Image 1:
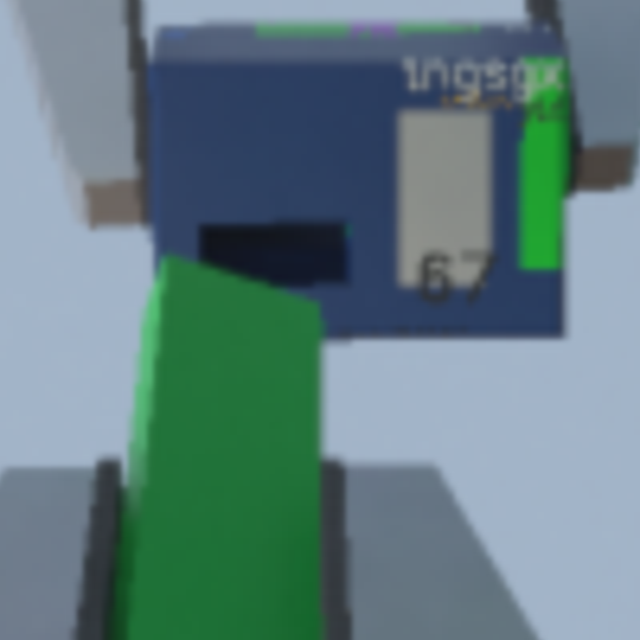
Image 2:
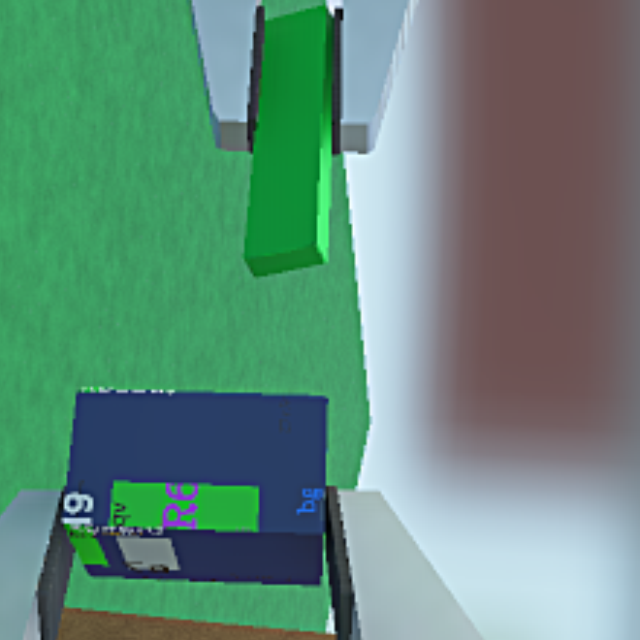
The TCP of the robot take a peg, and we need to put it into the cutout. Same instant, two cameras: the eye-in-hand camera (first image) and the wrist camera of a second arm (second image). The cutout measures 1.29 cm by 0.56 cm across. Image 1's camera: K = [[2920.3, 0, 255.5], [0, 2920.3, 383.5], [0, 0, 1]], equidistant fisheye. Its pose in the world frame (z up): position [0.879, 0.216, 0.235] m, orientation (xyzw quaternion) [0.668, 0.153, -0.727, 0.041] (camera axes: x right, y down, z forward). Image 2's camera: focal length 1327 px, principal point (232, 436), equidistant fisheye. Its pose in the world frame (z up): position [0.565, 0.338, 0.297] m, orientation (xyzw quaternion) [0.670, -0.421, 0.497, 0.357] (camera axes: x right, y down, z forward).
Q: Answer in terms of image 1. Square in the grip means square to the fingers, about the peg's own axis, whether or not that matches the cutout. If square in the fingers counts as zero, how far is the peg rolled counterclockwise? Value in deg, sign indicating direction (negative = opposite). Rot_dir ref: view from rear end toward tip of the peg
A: -20.2

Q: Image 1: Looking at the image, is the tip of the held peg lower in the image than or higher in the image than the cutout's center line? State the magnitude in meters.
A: Higher, 0.003 m

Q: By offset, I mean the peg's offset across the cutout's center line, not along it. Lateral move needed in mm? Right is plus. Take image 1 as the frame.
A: 3 mm

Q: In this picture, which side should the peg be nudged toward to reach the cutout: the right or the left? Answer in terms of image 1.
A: It should be nudged toward the right.

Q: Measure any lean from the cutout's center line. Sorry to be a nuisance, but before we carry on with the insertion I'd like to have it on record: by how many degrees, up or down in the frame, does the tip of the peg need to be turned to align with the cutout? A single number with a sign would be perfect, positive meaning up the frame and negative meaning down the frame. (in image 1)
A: -11.1°

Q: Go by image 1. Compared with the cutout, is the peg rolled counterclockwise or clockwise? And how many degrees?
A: Clockwise, 20.2°

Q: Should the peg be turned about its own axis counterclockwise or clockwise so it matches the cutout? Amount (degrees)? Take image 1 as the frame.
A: Counterclockwise, 20.2°
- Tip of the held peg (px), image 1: (232, 305)
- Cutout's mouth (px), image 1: (274, 254)
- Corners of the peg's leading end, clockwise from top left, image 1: (165, 251), (321, 302), (298, 358), (144, 309)
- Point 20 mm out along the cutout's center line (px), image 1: (273, 315)
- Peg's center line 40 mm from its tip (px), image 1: (219, 582)
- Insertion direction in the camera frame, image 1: [0.01, -0.28, 0.96]
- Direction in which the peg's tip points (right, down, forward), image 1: [0.01, -0.46, 0.89]
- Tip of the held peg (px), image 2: (285, 262)
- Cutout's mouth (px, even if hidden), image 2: (257, 436)
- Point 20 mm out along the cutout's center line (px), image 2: (264, 319)
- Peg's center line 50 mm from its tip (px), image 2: (298, 60)
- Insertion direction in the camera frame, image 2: [-0.06, 0.92, -0.39]
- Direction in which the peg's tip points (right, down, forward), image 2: [-0.07, 0.83, -0.56]
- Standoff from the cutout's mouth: 0.029 m
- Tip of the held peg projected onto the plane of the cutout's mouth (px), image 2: (277, 429)
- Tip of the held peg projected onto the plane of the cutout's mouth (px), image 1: (238, 219)

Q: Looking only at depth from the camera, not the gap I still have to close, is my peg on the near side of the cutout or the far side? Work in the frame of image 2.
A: It's on the near side.

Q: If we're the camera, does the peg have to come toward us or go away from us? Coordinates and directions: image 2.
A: away from us
